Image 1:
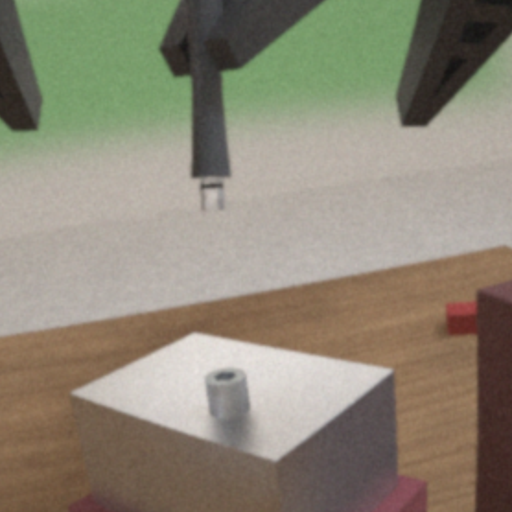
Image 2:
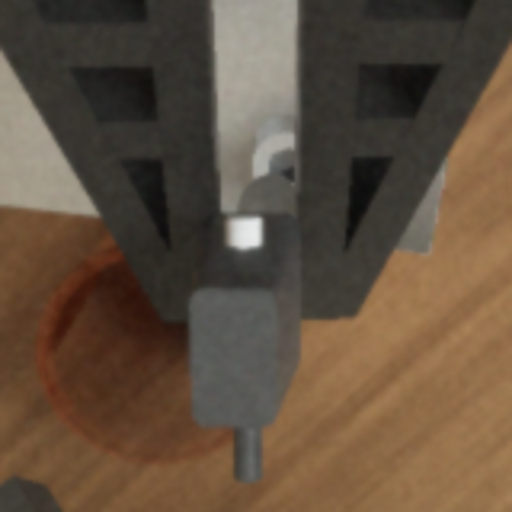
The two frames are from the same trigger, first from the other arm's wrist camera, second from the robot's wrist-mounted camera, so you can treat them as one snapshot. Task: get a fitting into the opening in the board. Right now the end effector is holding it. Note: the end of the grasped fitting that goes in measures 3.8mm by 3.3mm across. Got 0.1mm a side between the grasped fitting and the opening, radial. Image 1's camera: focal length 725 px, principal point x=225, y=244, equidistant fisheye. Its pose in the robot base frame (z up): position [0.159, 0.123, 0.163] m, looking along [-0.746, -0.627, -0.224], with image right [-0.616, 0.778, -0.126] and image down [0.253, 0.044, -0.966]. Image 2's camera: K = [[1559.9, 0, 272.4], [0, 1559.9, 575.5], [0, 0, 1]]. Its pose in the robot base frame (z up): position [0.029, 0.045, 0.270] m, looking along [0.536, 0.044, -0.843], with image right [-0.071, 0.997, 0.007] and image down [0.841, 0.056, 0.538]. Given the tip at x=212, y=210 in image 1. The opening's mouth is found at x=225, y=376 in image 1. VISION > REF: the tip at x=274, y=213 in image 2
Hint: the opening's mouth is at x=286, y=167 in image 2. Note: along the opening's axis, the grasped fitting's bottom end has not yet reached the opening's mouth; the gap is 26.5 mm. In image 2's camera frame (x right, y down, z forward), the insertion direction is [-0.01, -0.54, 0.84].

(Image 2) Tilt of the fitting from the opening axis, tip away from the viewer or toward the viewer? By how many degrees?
12° away

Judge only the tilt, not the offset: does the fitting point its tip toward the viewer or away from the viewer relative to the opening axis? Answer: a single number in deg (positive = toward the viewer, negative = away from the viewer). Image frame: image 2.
-12

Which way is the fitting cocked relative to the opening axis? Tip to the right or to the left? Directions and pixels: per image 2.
right

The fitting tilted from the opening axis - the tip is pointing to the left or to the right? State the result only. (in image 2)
right

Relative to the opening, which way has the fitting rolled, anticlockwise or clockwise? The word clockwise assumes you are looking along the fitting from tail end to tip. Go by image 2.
anticlockwise

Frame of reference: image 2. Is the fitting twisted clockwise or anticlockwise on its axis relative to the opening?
anticlockwise

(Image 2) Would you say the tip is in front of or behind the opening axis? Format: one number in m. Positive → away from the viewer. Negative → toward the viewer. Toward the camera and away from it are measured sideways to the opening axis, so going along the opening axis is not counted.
-0.005

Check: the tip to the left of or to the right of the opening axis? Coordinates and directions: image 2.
left
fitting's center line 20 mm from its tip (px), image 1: x=207, y=85
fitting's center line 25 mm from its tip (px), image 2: x=260, y=263
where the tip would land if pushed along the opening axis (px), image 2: x=272, y=121
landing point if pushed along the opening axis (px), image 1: x=233, y=364

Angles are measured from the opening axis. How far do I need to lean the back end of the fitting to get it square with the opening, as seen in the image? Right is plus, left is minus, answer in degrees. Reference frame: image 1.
-5°
